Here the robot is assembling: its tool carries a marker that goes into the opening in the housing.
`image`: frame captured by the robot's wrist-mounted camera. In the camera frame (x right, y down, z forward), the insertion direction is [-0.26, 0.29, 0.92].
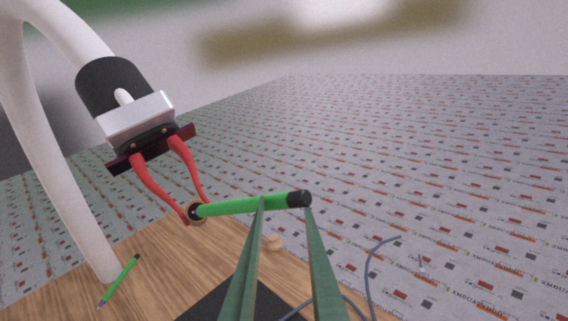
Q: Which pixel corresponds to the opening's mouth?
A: [197, 211]
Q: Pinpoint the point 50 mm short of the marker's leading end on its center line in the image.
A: [223, 208]
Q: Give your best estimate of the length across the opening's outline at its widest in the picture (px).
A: 20 px
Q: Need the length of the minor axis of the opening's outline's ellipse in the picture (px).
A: 18 px
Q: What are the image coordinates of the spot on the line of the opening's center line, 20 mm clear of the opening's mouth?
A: [196, 208]
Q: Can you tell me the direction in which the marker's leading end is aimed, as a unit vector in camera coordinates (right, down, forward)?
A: [-0.73, 0.18, 0.66]
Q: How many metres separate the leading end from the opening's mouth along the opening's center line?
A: Unclear from nearly end-on: roughly 0.000 to 0.010 m. A side view would help.
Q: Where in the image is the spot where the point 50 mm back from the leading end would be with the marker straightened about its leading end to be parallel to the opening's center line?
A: [190, 204]
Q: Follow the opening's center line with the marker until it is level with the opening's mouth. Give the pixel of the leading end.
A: [192, 212]
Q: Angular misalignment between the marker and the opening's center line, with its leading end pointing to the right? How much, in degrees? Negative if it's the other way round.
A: -32
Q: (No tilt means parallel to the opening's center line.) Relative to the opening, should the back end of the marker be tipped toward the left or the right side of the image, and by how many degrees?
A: Toward the left side, 32 degrees
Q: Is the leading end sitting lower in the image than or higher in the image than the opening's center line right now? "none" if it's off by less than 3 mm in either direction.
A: none
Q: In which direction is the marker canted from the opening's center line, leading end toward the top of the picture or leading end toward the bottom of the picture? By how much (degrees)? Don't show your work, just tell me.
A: up, 1 deg
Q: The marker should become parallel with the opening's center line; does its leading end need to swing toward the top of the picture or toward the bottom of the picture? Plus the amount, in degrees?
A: down, 1 deg
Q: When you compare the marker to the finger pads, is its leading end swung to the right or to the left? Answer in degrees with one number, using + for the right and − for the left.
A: -47
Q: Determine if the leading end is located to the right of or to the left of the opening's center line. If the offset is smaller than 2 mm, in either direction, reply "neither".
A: left
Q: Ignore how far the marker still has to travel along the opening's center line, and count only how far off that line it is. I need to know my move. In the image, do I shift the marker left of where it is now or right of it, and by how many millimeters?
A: Right of it, 4 mm
